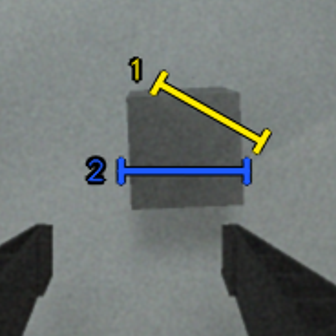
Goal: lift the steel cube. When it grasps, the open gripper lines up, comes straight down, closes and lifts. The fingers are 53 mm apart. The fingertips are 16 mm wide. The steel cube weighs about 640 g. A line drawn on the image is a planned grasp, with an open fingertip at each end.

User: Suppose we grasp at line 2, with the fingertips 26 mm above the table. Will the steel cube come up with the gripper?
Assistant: Yes.
